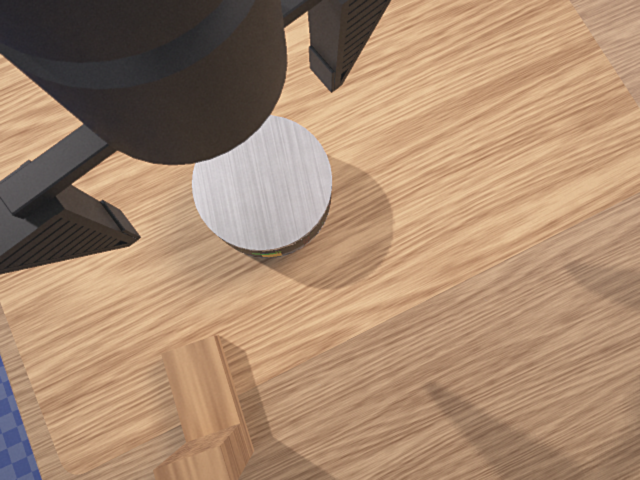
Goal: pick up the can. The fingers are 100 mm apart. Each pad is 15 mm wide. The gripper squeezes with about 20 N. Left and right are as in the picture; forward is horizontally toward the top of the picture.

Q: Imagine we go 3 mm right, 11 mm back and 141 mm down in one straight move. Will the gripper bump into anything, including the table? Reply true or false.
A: true
